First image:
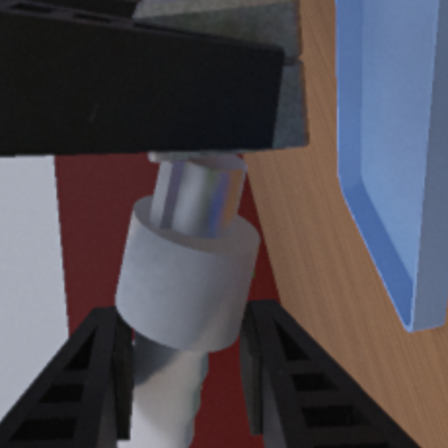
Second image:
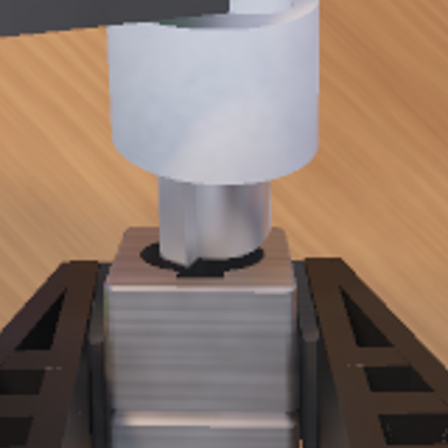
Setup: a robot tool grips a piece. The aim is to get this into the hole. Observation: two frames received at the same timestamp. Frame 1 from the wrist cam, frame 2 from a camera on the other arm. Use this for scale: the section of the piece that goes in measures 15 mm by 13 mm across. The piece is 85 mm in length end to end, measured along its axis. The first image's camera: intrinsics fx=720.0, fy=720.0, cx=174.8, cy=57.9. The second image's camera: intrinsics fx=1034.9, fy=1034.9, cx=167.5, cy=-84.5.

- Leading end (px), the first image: (210, 156)
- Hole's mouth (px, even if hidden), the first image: (224, 136)
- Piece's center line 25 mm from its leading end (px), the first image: (181, 291)
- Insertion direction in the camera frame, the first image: [-0.10, -0.98, -0.17]
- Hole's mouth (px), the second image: (202, 253)
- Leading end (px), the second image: (215, 228)
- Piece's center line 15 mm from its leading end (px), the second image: (212, 109)
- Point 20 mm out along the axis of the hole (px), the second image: (200, 83)
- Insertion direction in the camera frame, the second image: [0.01, 1.00, -0.04]
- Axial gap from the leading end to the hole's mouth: 4 mm
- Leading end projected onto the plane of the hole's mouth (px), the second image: (215, 260)
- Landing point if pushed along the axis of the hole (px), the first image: (208, 135)
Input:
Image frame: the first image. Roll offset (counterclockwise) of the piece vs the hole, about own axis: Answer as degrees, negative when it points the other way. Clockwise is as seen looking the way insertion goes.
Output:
-31.8
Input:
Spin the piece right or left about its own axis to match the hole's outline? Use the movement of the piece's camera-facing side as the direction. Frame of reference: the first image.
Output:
Left
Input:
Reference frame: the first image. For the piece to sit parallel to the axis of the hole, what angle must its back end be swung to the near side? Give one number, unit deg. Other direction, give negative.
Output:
-0.6
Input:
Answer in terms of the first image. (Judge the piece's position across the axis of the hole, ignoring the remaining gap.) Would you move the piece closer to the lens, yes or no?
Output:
Yes
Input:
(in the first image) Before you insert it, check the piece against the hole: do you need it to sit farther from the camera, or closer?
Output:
Closer
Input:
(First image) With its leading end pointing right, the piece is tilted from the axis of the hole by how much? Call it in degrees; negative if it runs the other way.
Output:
17.0
